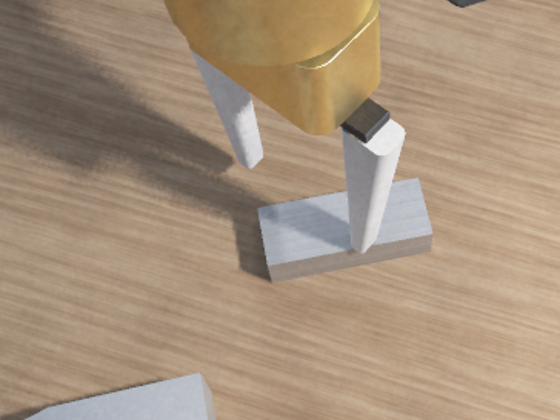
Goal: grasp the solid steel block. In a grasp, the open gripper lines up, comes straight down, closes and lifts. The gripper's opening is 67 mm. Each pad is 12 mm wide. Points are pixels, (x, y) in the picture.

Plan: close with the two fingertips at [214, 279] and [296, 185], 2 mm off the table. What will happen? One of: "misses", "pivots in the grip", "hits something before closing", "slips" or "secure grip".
slips
